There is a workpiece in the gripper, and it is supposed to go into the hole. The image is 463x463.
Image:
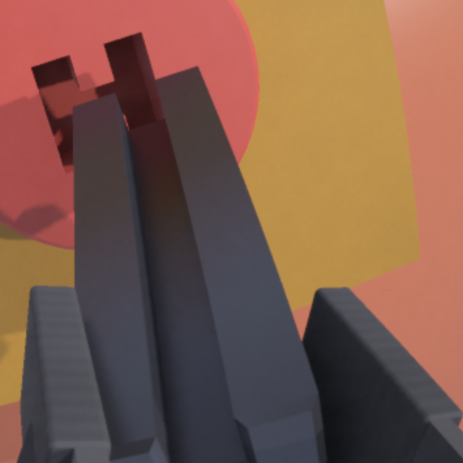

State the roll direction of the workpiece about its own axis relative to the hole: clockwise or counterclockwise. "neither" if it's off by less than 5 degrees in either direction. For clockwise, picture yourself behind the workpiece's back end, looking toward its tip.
neither
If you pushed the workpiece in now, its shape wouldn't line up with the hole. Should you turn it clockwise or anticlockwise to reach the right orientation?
Turn it clockwise.
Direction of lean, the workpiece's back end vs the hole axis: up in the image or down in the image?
Down
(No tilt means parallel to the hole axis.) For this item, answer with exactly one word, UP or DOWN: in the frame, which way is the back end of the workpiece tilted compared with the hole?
DOWN
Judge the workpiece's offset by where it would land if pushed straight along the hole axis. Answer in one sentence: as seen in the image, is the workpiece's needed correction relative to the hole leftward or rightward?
Its needed correction is leftward.
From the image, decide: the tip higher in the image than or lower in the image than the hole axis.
Lower
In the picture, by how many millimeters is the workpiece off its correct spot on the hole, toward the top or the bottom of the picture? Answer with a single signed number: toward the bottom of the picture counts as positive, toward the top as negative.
+3.7 mm
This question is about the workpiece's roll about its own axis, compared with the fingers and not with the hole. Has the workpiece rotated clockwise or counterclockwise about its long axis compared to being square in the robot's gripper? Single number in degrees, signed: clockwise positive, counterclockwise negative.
-26
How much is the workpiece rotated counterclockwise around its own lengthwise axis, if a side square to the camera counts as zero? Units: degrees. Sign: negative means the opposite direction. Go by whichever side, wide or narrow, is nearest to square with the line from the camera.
6
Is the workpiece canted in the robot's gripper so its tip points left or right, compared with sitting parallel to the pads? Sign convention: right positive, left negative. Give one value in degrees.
5
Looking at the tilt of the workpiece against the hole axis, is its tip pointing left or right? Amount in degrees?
5 degrees right
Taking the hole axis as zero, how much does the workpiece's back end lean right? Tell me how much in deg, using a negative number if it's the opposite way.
-5
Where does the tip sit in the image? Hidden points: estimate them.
(153, 137)
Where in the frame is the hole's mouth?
(103, 103)
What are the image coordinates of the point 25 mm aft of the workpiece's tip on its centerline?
(166, 201)
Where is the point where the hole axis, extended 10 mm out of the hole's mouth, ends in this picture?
(109, 112)
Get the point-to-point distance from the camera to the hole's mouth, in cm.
17.5 cm
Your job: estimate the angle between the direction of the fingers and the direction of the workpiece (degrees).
15
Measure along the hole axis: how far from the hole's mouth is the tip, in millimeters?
Hard to tell when looking along the axis: about 9 to 28 mm. A look from the side would settle it.
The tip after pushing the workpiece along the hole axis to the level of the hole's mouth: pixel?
(136, 118)
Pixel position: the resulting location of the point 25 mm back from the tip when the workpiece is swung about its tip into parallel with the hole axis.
(180, 170)
